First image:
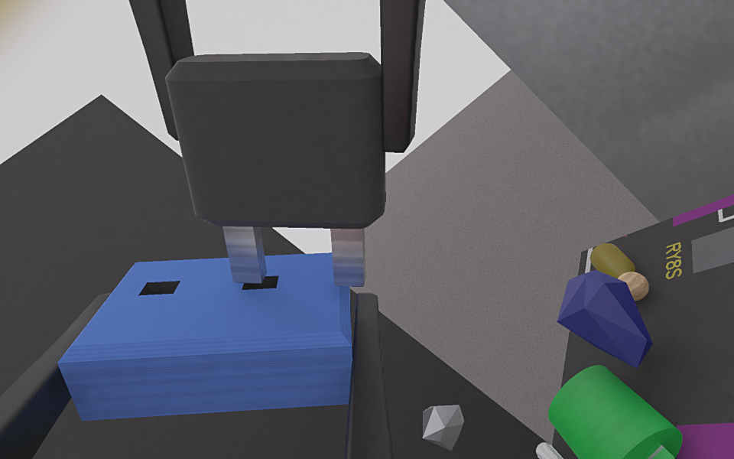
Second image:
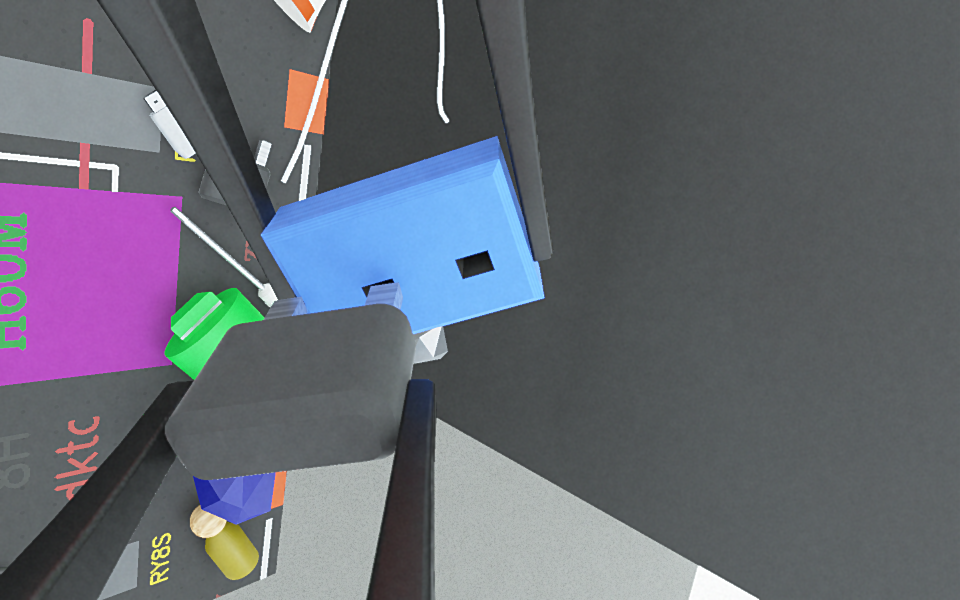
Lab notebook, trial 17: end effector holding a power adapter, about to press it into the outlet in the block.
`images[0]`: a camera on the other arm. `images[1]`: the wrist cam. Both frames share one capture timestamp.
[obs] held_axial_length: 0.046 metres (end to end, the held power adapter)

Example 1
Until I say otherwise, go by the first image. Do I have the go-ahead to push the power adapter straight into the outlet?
No. Turn the power adapter 9 deg anticlockwise, as seen from its rear end. Shift the power adapter 18.9 mm to the left and 6.9 mm further from the camera. Then guide it straight in.

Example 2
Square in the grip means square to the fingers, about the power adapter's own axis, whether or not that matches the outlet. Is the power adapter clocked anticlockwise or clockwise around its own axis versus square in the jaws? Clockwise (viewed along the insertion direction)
Anticlockwise
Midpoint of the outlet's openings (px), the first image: (210, 285)
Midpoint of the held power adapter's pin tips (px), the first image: (300, 280)
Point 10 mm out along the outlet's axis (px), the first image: (202, 245)
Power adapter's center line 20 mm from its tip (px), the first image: (290, 196)
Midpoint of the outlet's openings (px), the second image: (427, 278)
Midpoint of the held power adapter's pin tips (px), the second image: (339, 298)
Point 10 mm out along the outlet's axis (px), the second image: (423, 303)
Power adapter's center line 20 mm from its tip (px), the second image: (317, 351)
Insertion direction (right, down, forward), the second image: [0.00, -0.54, 0.84]
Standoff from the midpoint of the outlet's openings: 1.3 mm
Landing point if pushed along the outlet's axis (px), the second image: (340, 294)
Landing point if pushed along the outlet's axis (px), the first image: (300, 286)
